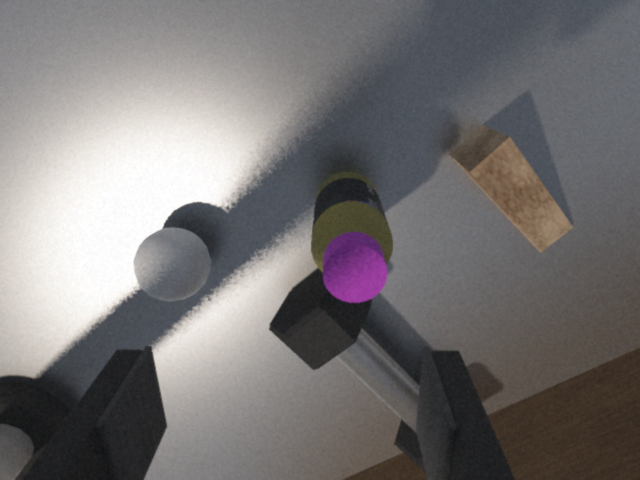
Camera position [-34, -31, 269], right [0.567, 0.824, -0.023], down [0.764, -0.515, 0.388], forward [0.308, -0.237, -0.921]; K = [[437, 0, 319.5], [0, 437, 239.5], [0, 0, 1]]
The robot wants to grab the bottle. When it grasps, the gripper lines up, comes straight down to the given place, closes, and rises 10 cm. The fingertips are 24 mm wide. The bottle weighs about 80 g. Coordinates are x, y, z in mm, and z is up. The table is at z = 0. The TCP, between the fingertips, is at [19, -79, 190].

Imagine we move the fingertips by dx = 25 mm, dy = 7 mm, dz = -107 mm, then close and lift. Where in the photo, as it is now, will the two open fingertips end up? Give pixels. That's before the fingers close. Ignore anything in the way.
[288, 256] and [416, 256]

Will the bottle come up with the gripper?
Yes
